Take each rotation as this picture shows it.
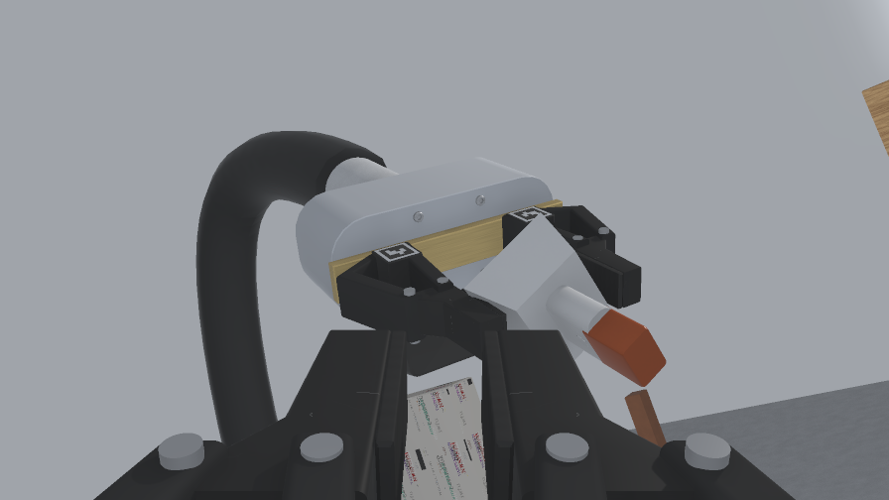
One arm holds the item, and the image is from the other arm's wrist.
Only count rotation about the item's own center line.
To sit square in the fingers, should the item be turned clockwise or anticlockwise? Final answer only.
Clockwise
